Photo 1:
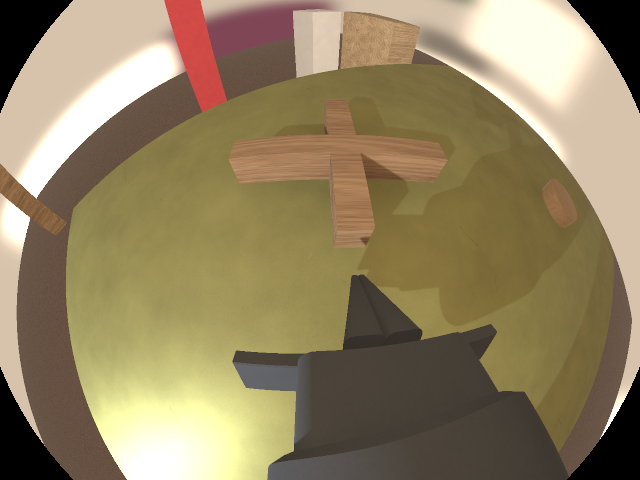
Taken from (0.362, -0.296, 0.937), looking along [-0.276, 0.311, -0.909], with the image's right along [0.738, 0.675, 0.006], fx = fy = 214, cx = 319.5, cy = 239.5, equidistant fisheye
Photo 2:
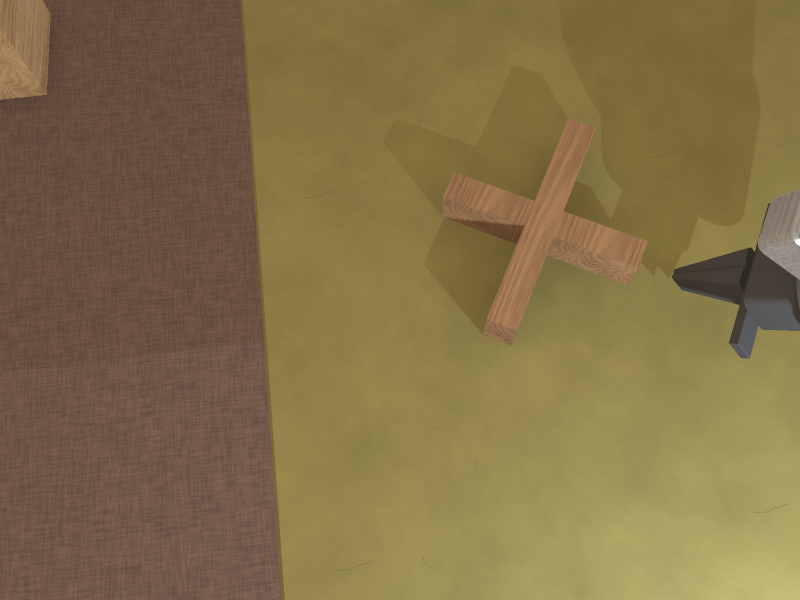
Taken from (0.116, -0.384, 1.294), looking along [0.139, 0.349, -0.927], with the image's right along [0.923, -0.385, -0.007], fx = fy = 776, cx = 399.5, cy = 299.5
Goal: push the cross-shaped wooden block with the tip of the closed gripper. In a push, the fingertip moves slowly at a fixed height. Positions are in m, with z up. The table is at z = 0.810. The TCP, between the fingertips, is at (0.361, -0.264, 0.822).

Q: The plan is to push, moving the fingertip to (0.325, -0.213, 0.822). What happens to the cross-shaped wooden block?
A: It slides, and turns counterclockwise by about 5° (seen from above).

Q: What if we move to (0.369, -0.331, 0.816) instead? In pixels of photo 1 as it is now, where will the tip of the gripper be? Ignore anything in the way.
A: (284, 383)

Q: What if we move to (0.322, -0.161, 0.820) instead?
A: (393, 158)

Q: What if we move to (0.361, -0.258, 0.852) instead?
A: (377, 260)

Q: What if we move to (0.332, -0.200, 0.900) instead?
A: (413, 86)
